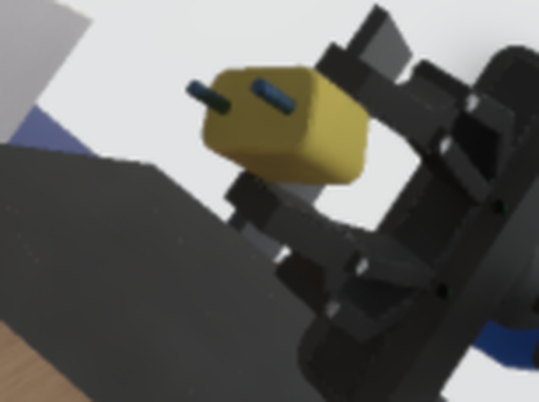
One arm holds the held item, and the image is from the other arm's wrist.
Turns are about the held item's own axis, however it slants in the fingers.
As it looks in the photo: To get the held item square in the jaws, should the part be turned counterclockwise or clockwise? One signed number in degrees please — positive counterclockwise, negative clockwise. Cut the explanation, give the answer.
-32

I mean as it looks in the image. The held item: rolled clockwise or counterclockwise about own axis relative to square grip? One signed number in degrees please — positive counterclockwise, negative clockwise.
32

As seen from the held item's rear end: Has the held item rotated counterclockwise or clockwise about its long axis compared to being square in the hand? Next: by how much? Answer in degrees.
Clockwise, 32°
